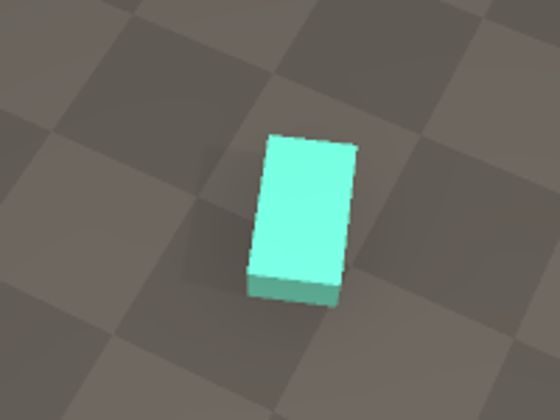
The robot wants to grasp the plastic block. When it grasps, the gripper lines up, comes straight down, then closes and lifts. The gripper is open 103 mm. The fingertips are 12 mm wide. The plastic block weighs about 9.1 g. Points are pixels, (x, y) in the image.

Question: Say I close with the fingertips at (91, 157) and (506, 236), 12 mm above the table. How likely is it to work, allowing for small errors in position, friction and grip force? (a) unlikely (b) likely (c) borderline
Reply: c
